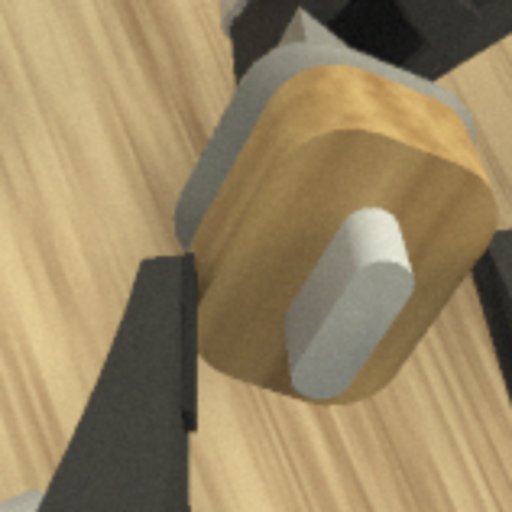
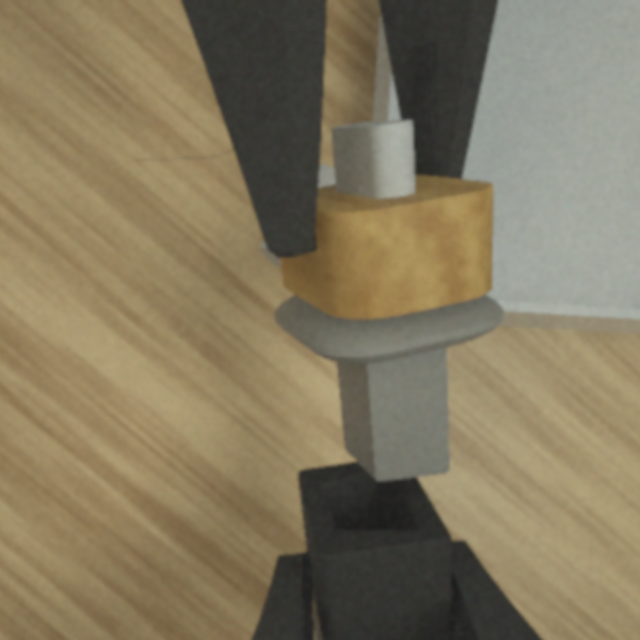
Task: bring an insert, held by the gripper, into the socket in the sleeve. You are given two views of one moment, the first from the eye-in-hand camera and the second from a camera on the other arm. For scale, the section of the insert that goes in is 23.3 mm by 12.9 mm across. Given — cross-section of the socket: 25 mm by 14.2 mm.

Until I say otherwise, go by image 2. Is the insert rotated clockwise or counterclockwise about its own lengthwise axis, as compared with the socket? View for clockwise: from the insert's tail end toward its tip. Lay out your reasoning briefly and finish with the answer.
Across its tip, its midline runs from (361, 465) to (418, 451)
Matched to the socket, that would run from (359, 463) to (421, 453)
So it's rolled about 12° counterclockwise
So: Counterclockwise
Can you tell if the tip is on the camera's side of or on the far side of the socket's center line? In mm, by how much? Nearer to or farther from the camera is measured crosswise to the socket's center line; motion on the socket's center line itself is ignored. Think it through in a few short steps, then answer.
Image 2: tip at (390, 458), socket at (366, 499)
Image 1: tip at (301, 81), socket at (356, 59)
Let g be the gap along the axis, d the offset away from image 2's camera, and s the offset to the right in image 2
s ≈ 5.1 mm
In image 2 it looks 7.7 mm out along the axis: 0.87 g + 0.49 d - 0.01 s = 7.7
In image 1 it looks -9.0 mm across the axis (right is positive): -0.9 d - 0.43 s = -9.0
Solving: g = 4.6 mm, d = 7.6 mm
So: Far side, 7.6 mm
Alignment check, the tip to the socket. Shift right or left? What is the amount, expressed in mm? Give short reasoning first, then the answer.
Tip at (390, 458), socket at (366, 499)
Gap along the axis ≈ 4.6 mm
Pushed straight in, it lands at (391, 479)
Its miss has a component of 26.5 px right
Scale that way ≈ 5.22 px/mm
Offset = 26.5 / 5.22 = 5.1 mm
So: Left, 5.1 mm
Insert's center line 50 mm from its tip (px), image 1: (340, 280)
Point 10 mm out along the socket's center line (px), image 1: (364, 89)
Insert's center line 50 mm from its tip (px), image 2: (373, 187)
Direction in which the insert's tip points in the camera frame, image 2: [0.13, 0.89, 0.44]
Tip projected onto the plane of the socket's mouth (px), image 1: (298, 67)
